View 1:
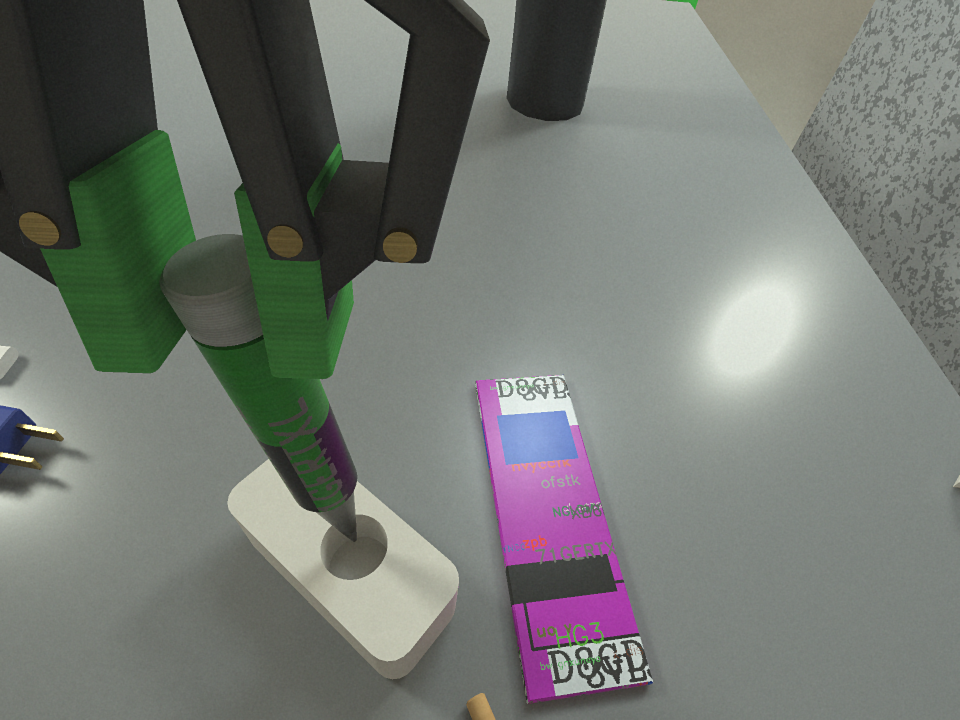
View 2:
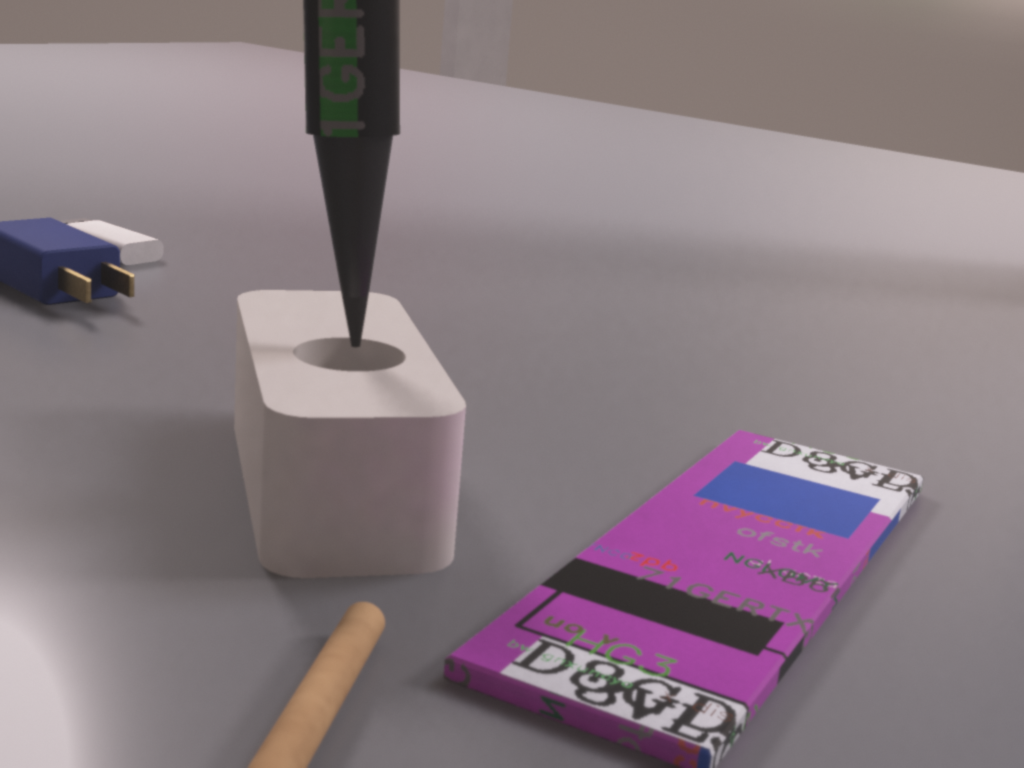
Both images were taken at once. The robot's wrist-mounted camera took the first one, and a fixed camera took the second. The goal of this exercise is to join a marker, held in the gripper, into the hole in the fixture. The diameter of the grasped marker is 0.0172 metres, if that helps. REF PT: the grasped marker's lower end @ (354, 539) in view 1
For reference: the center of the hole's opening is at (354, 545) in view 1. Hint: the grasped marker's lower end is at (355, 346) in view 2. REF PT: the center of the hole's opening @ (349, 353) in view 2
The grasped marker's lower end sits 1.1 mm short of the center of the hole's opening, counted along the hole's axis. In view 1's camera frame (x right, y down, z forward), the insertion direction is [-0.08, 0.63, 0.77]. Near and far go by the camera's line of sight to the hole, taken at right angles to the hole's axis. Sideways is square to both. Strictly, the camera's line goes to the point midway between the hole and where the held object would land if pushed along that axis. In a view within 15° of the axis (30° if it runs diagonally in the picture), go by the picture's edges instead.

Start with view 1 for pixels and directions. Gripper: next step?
Swing the marker's tail end 5° right and 3° closer to the camera, pivoting on its bottom. Move the marker 1.7 mm closer to the camera. Then push it straight in.
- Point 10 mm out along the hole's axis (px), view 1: (351, 534)
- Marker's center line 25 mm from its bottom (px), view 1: (337, 505)
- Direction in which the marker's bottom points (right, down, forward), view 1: [0.01, 0.64, 0.77]
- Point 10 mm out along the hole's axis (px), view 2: (352, 303)
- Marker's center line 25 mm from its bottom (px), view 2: (354, 215)
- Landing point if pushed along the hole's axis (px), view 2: (355, 352)
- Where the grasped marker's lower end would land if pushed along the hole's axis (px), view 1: (354, 540)
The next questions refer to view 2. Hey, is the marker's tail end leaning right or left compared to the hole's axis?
Left
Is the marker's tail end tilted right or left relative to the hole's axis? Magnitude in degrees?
4° left
